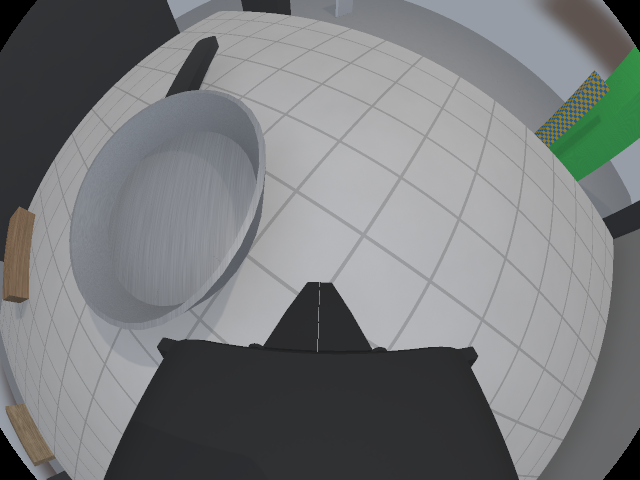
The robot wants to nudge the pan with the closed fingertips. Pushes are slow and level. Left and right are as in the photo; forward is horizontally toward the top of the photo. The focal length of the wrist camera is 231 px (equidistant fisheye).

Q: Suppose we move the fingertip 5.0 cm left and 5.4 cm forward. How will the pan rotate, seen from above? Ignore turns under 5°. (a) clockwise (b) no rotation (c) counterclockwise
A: c

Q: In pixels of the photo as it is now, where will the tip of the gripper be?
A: (233, 190)
